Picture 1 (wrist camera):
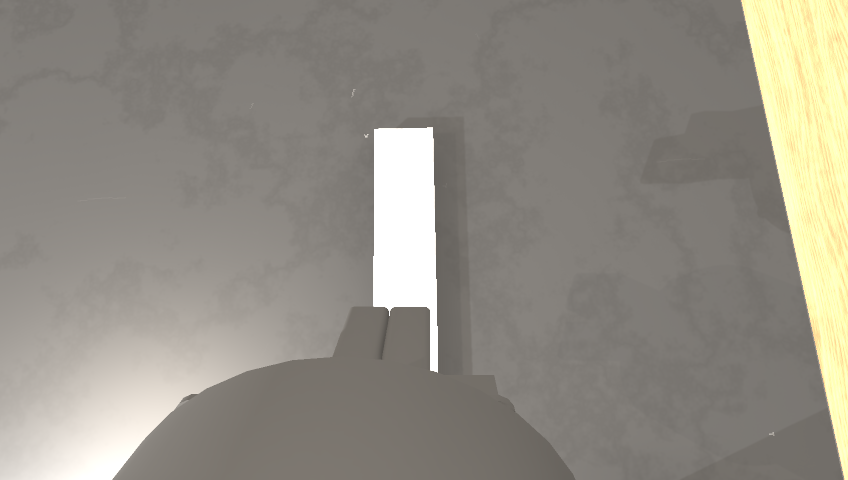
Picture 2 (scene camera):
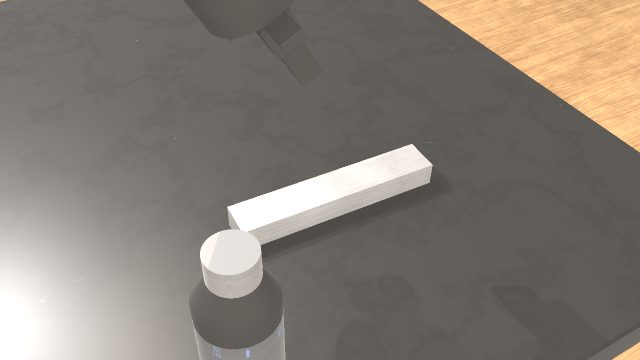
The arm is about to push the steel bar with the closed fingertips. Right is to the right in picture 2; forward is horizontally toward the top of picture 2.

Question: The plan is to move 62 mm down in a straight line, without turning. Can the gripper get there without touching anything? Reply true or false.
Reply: true
